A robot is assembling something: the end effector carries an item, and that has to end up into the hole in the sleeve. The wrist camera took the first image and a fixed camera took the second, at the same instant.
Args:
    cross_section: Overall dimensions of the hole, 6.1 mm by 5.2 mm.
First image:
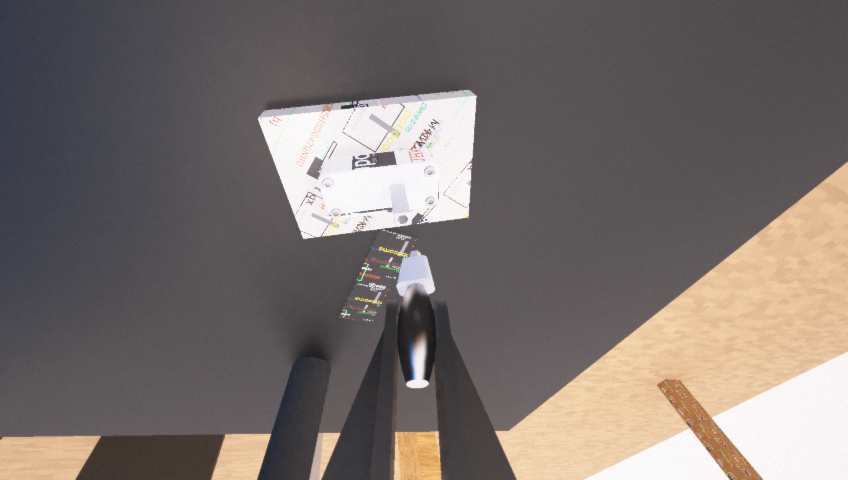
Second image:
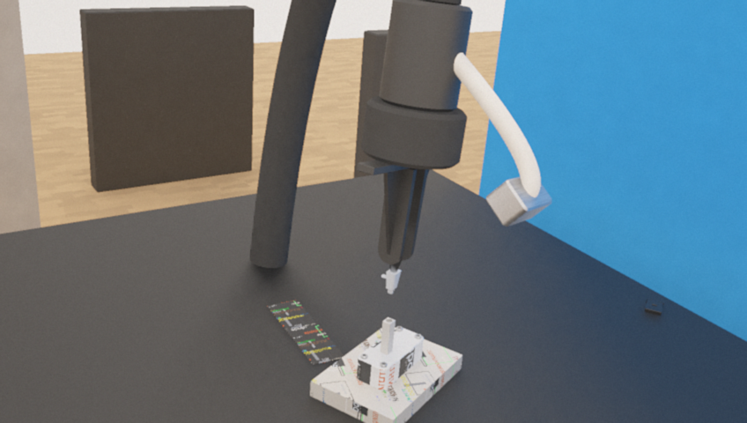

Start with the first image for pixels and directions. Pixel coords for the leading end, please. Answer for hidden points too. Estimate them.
[415, 254]
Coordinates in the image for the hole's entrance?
[402, 219]
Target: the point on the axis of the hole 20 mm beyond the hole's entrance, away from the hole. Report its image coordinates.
[407, 244]
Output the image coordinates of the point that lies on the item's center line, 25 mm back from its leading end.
[416, 299]
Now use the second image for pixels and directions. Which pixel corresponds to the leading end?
[390, 292]
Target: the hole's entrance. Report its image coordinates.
[389, 320]
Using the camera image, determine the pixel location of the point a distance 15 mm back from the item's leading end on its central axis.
[393, 276]
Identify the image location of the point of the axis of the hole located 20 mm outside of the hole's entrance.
[391, 299]
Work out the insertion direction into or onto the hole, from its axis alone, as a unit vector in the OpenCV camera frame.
[-0.07, 0.92, 0.39]
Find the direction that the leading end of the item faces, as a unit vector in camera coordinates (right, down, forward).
[-0.13, 0.95, 0.28]
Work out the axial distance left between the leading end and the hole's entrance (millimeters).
28.0
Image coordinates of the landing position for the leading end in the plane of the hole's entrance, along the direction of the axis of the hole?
[387, 321]
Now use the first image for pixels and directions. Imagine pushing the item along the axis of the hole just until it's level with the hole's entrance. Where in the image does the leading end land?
[407, 218]
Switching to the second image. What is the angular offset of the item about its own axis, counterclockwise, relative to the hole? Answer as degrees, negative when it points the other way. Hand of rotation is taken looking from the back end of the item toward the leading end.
7.7
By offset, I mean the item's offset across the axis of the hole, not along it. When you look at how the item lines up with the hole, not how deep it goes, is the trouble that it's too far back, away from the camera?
No
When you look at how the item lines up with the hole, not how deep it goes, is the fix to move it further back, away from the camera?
Yes
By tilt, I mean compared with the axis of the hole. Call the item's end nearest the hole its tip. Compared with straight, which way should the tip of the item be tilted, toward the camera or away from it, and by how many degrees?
Away from the camera, 6.8°
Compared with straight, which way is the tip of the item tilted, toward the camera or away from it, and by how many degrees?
Toward the camera, 6.8°
